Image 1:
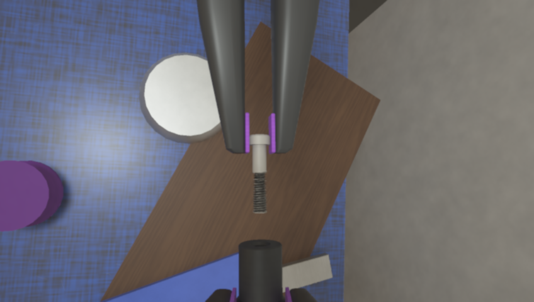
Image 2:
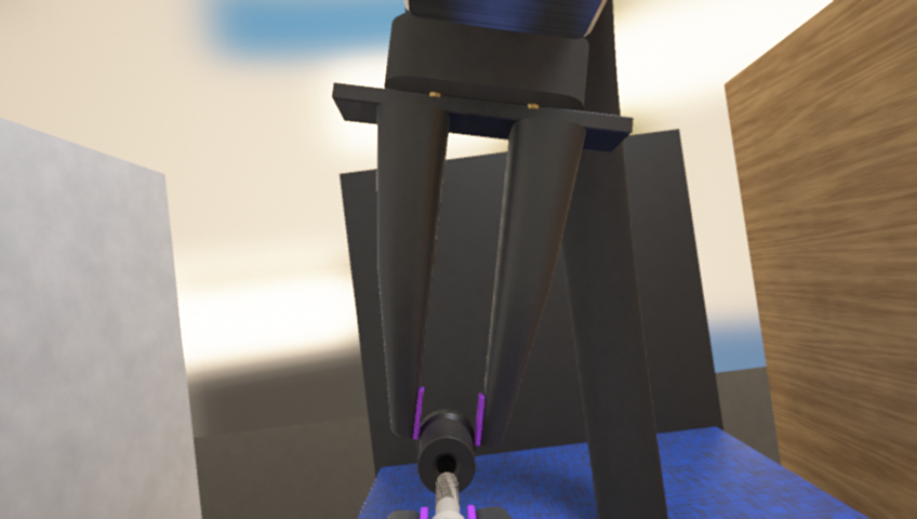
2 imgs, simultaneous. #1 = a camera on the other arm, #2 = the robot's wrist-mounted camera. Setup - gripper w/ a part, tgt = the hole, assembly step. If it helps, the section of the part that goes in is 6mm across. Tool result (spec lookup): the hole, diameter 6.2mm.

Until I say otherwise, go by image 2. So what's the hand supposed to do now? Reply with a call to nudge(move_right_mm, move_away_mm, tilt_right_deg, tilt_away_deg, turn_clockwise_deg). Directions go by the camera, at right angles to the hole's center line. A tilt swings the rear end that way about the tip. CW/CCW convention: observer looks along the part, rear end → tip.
nudge(0.0, 0.0, 0, 0, 0)
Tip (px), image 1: (259, 212)
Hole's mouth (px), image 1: (260, 243)
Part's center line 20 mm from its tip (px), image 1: (259, 164)
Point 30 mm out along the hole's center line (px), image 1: (259, 170)
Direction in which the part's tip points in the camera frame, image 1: [0.01, 1.00, -0.08]
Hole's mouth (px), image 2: (446, 466)
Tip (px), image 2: (446, 482)
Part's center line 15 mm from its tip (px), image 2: (447, 506)
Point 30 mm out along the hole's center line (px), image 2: (447, 510)
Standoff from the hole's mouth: 13 mm
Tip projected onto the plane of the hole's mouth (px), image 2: (446, 466)
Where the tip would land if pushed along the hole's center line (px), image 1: (260, 243)
